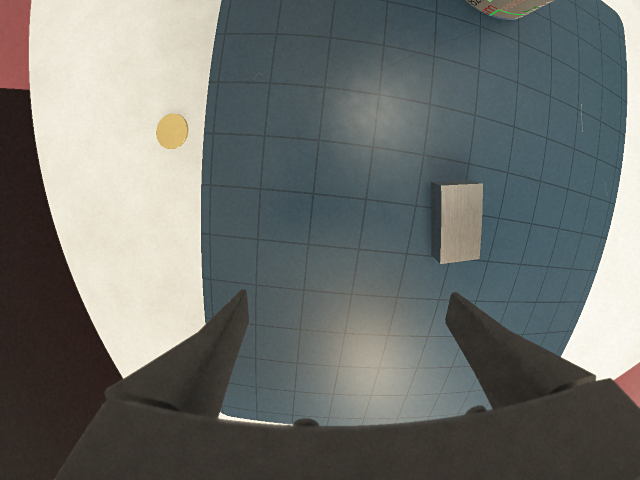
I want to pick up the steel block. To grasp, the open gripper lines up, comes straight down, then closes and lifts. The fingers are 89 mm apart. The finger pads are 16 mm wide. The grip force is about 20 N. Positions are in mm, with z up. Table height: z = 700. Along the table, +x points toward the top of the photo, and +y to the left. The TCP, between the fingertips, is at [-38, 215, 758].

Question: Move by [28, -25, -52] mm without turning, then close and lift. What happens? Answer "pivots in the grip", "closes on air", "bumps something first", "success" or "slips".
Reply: bumps something first

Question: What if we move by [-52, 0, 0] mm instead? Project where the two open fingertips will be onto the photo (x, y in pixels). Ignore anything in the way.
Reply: [259, 390] and [428, 388]

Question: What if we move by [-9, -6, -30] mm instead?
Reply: [272, 292] and [435, 293]

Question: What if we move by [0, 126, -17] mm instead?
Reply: [66, 277] and [186, 290]

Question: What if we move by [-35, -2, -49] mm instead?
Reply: [273, 315] and [413, 316]

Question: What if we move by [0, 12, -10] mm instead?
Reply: [228, 294] and [418, 298]

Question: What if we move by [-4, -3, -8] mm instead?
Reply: [258, 305] and [446, 306]

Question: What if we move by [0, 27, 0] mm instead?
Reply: [191, 302] and [391, 310]
